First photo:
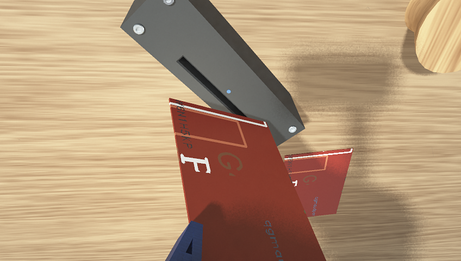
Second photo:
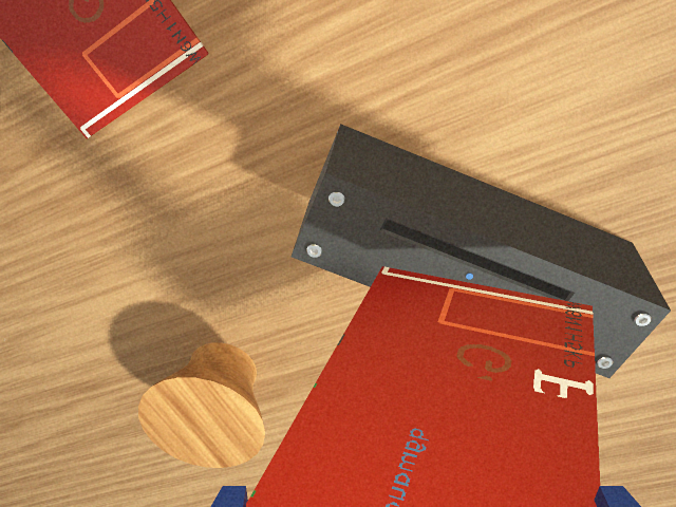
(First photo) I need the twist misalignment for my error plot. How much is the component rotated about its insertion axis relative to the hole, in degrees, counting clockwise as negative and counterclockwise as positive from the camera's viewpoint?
21°

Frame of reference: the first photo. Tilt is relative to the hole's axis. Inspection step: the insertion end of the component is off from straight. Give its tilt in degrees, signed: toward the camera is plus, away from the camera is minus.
11°

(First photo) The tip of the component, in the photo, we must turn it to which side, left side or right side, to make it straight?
right

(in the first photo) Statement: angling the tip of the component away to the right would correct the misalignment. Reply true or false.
true

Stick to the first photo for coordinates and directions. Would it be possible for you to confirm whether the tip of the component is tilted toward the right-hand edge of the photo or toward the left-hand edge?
It is tilted toward the left-hand edge.
